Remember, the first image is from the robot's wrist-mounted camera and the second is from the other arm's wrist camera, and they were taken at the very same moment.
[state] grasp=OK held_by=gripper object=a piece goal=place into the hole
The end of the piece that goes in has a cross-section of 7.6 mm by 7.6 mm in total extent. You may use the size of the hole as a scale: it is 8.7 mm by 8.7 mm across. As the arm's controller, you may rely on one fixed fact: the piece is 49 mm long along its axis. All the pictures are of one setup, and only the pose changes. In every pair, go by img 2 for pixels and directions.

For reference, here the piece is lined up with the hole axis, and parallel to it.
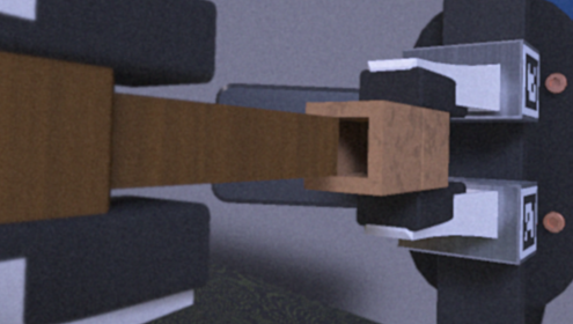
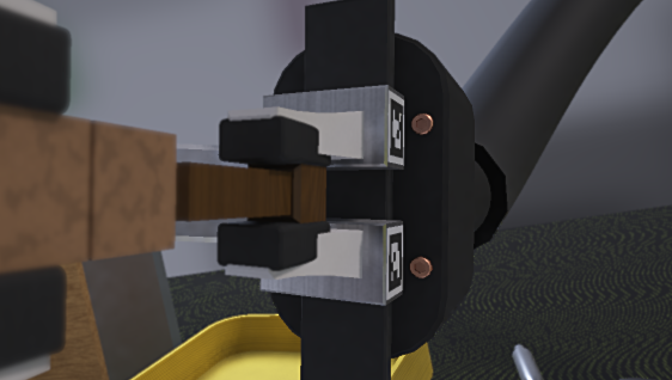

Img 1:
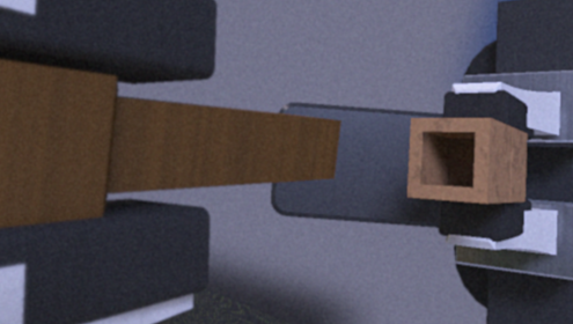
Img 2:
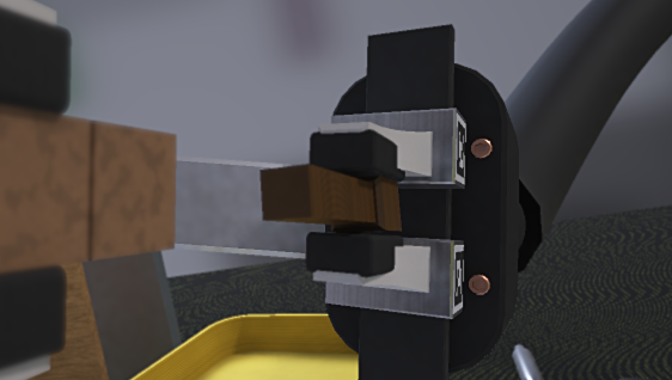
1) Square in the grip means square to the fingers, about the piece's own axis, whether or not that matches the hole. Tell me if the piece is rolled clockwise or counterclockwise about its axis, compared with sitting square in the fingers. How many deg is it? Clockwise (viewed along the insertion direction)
clockwise, 6°
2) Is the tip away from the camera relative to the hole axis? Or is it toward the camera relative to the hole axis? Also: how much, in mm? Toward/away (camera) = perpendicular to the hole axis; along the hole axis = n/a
toward, 10.2 mm
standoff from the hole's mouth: 23.2 mm

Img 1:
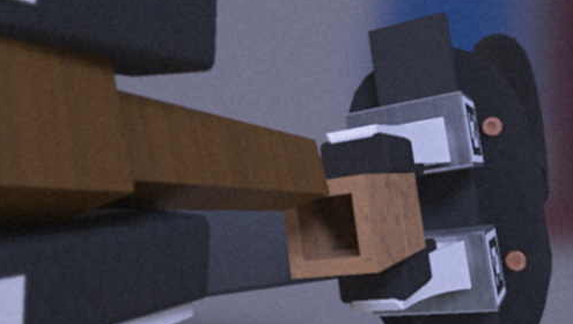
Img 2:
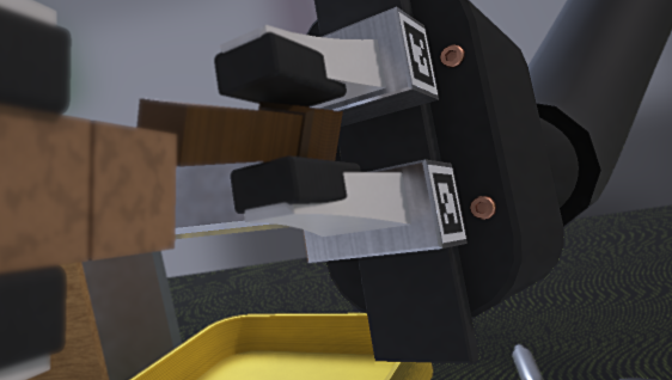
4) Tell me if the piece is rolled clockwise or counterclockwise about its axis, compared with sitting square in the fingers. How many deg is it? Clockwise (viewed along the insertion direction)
counterclockwise, 21°
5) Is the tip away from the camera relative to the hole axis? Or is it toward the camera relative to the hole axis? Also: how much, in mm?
toward, 0.7 mm
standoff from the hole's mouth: 3.9 mm

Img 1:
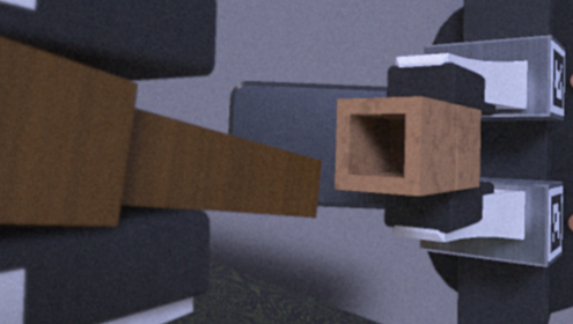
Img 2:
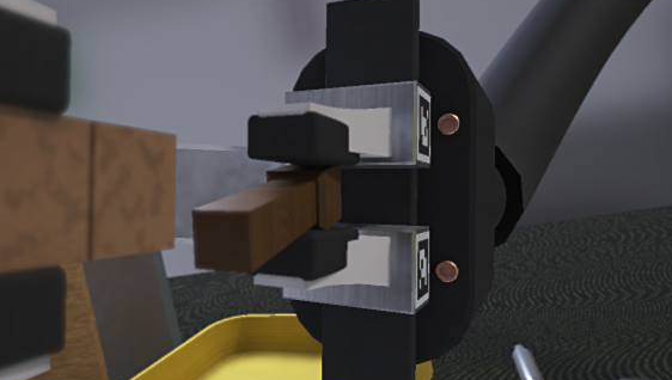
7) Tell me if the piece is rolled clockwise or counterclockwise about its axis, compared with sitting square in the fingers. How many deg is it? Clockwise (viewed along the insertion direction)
0°
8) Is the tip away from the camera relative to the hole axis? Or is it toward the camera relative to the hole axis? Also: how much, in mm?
toward, 7.9 mm
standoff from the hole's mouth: 7.4 mm

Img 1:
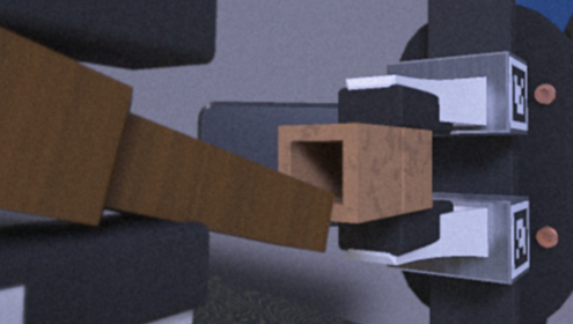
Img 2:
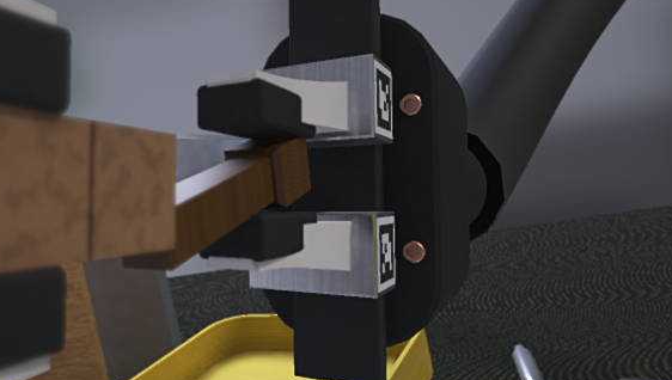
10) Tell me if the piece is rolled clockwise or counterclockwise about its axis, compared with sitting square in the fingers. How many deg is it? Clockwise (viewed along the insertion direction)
0°
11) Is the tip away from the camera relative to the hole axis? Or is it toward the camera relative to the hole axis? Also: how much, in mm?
away, 0.9 mm
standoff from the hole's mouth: 3.1 mm
